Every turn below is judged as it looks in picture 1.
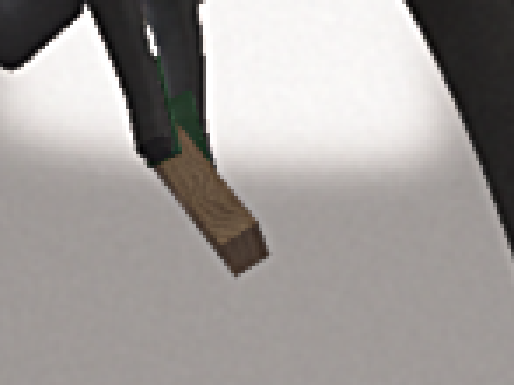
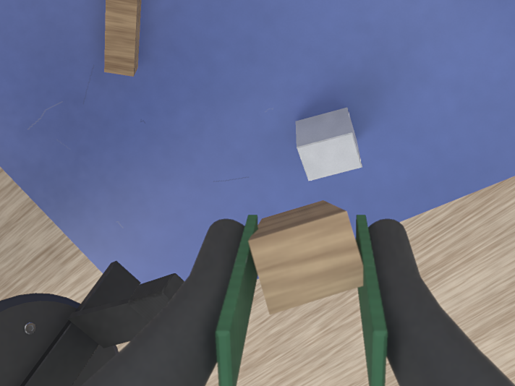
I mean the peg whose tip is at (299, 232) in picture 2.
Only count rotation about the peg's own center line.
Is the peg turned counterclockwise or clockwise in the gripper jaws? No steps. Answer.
clockwise
